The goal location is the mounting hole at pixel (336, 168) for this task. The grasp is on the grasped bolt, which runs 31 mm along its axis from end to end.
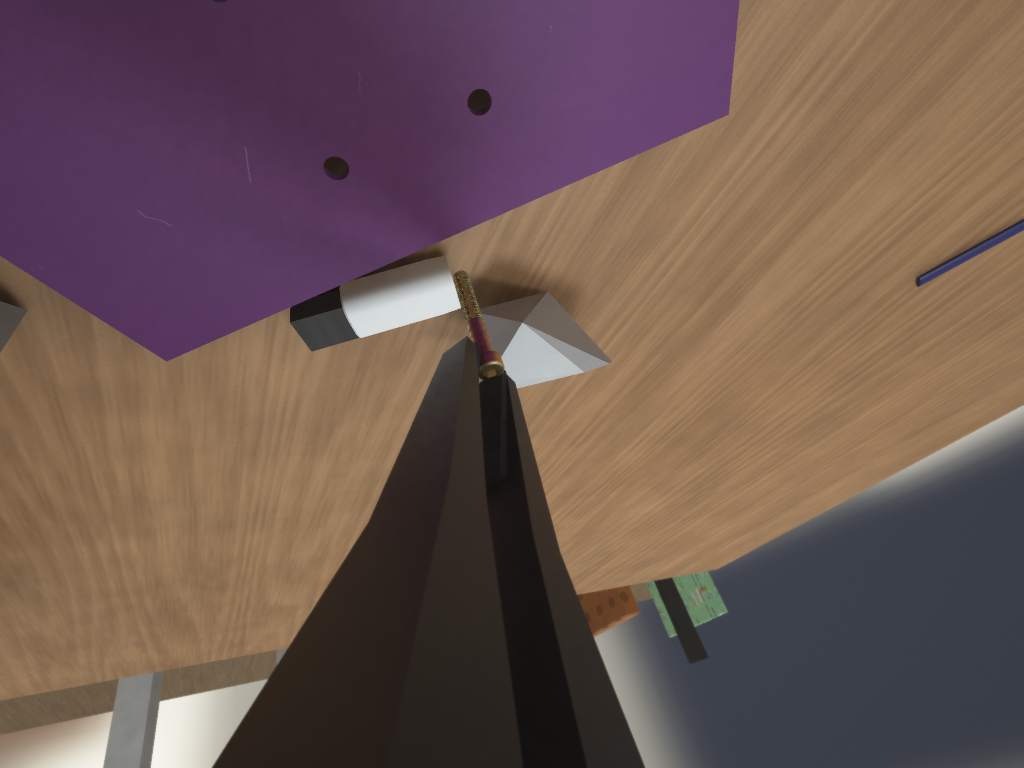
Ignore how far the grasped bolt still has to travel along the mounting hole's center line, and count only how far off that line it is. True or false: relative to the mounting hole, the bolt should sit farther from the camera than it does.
False

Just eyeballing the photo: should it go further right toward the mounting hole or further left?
It should go further left.

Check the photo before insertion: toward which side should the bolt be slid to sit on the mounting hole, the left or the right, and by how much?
The left, 21.6 mm
